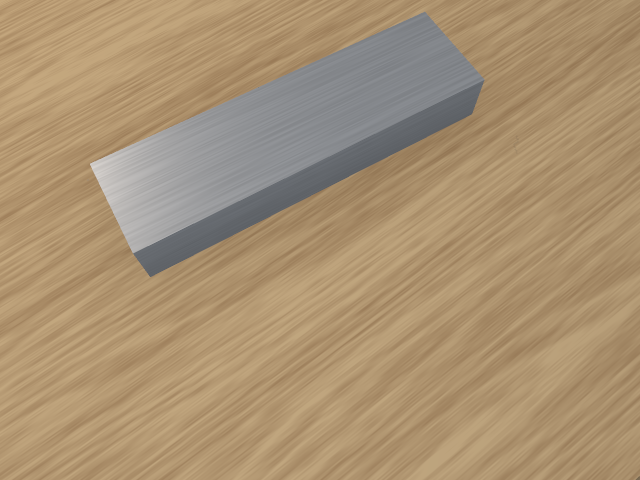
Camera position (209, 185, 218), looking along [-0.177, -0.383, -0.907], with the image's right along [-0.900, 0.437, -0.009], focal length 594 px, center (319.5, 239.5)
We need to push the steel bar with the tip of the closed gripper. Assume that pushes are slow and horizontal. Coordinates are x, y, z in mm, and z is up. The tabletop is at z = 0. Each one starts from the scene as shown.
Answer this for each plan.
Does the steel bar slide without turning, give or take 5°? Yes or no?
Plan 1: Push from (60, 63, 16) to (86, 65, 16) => Yes
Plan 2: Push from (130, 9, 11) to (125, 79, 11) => No
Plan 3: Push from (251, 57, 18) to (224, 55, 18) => Yes
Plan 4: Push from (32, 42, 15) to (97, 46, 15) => Yes
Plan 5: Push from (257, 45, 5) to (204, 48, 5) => Yes
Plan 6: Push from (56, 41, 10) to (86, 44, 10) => Yes
